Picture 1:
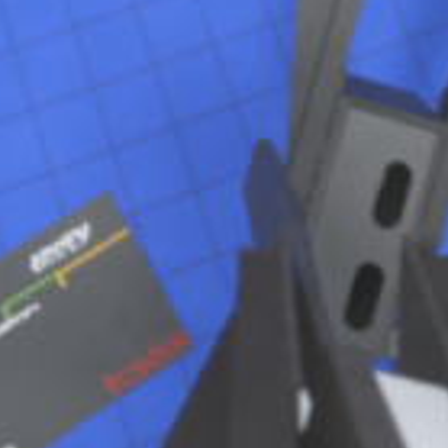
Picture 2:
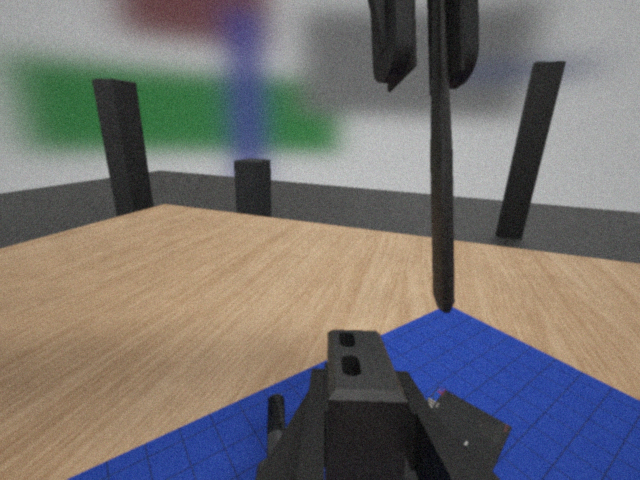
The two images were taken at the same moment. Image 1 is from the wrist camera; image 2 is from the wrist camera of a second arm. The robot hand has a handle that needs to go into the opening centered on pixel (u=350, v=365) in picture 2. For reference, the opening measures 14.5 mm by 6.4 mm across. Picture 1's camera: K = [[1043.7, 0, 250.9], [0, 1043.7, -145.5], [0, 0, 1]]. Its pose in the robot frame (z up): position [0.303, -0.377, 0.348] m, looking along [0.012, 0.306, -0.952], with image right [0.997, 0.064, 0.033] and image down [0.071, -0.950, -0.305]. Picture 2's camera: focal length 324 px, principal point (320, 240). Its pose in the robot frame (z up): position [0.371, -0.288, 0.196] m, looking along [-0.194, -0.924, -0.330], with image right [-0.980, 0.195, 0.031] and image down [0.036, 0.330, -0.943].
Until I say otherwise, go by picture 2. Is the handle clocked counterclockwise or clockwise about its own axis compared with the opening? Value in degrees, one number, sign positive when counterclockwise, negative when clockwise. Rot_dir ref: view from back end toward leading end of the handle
+1
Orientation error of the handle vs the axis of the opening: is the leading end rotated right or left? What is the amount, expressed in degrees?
Right, 4 deg
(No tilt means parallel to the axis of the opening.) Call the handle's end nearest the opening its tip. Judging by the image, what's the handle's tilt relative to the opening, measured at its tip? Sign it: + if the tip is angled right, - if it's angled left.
4°
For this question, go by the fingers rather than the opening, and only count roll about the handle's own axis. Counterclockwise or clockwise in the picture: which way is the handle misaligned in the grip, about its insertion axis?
clockwise
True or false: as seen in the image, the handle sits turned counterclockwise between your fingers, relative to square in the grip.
False
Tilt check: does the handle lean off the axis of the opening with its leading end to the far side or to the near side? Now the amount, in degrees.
Far side, 1 deg
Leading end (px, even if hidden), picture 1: (257, 165)
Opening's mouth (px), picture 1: (392, 195)
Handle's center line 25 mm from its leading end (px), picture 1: (267, 198)
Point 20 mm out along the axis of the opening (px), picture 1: (404, 219)
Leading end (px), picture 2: (443, 309)
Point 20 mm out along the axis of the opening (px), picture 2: (352, 309)
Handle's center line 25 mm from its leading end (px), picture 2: (442, 234)
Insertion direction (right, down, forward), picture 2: [-0.02, 0.99, 0.11]
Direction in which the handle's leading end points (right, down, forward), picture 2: [0.06, 0.99, 0.12]
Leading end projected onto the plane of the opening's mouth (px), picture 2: (439, 370)
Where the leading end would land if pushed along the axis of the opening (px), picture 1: (258, 144)
